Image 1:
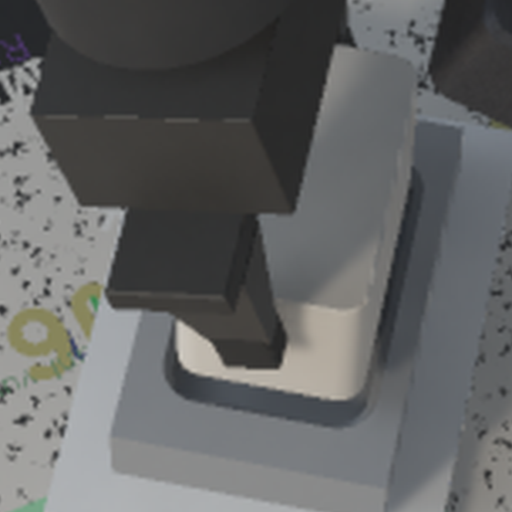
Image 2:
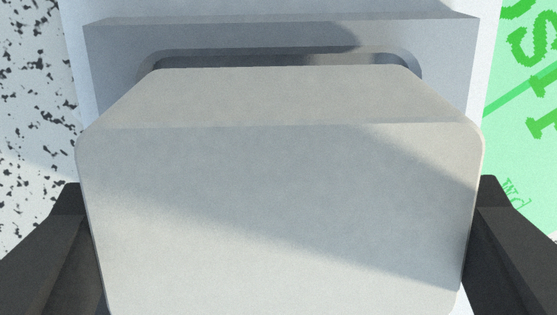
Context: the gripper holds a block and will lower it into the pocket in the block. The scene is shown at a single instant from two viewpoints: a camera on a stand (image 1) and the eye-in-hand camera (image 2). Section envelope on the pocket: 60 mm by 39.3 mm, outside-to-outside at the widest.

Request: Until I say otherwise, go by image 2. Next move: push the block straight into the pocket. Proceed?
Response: Yes. It's lined up and straight, so guide it straight in.
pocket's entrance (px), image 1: [295, 276]
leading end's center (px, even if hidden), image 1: [296, 261]
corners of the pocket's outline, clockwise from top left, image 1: [231, 133], [419, 168], [362, 424], [166, 387]
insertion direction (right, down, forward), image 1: [0.00, 0.42, 0.91]
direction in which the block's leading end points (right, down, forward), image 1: [0.00, 0.42, 0.91]
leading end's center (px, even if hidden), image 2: [279, 148]
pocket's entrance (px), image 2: [279, 140]
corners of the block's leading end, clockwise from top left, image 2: [141, 71], [414, 66], [398, 215], [162, 220]
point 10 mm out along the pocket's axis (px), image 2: [279, 157]
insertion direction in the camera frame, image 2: [0.00, -0.40, 0.92]
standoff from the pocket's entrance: 5.5 mm
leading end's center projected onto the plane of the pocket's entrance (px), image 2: [279, 139]
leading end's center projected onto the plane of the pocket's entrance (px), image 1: [295, 275]

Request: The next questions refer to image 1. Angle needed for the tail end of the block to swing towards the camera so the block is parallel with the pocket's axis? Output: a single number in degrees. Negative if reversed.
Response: 0

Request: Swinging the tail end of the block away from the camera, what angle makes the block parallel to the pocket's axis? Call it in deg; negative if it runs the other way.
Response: 0
